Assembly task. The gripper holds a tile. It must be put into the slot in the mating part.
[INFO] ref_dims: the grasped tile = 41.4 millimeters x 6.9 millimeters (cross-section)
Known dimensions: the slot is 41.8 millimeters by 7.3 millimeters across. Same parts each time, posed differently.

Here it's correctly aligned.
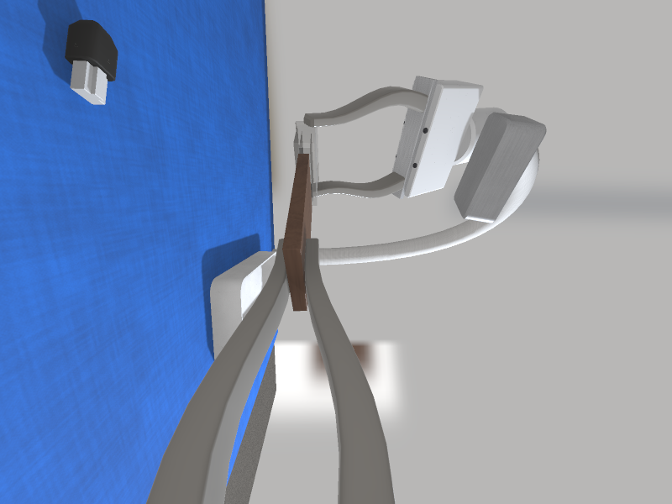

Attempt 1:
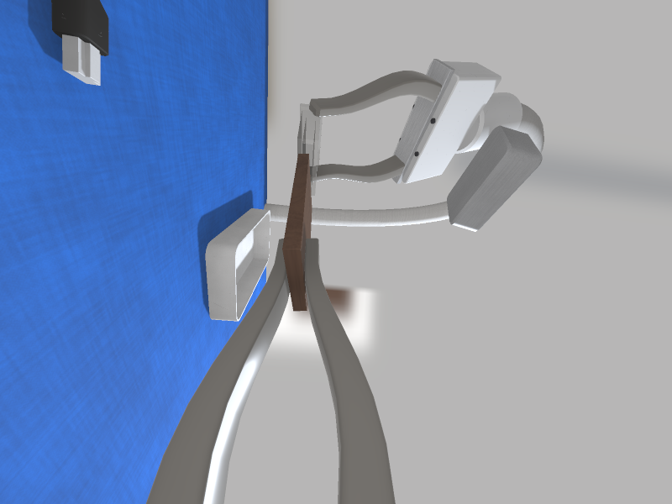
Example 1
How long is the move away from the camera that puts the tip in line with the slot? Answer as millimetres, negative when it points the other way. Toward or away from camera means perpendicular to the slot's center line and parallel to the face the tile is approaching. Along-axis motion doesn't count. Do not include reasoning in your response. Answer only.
+0.1
